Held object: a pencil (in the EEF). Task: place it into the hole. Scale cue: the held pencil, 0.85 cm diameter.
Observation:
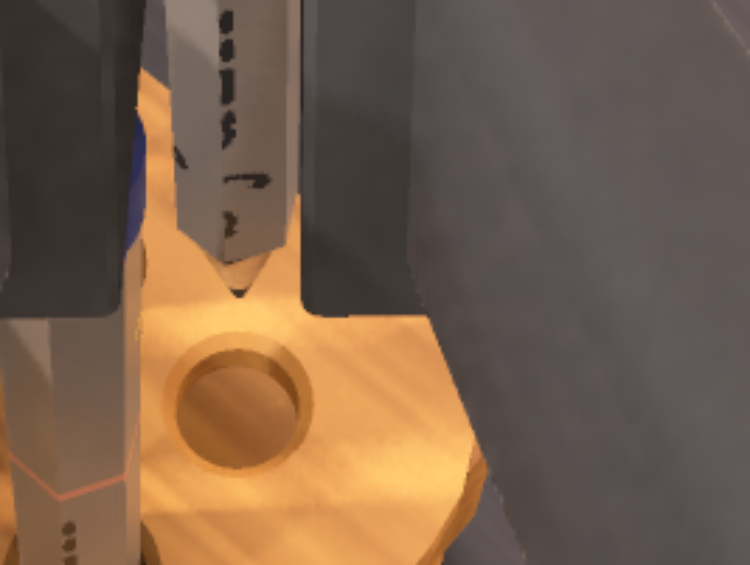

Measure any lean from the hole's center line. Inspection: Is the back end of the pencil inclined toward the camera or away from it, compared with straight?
The back end is inclined 2.6° away from the camera.
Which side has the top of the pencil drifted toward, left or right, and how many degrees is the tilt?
Left, 2.5°
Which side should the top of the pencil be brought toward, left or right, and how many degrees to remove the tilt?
Right, 2.5°
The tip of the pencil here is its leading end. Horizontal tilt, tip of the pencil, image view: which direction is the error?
Right
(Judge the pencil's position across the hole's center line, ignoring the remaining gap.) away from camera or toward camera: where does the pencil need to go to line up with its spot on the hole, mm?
toward camera, 3.6 mm
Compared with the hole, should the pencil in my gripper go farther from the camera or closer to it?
It should go closer to the camera.
